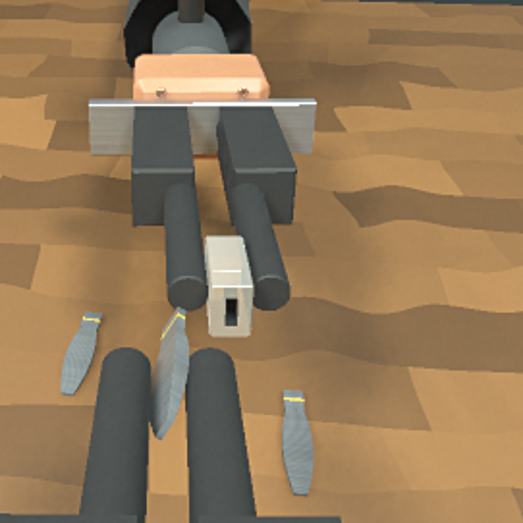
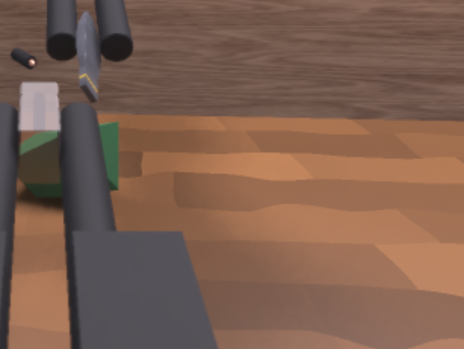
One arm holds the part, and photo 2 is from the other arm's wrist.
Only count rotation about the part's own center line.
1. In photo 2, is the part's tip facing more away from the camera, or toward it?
toward

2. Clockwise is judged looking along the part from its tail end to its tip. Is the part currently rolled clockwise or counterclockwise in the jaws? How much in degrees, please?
clockwise, 30.8 deg

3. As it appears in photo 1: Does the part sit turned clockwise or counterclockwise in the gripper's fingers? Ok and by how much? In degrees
clockwise, 30.8 deg

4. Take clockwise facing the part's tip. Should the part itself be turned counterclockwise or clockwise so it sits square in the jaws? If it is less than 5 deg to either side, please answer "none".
clockwise

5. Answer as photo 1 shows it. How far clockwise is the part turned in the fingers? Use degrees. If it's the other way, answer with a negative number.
+30.8
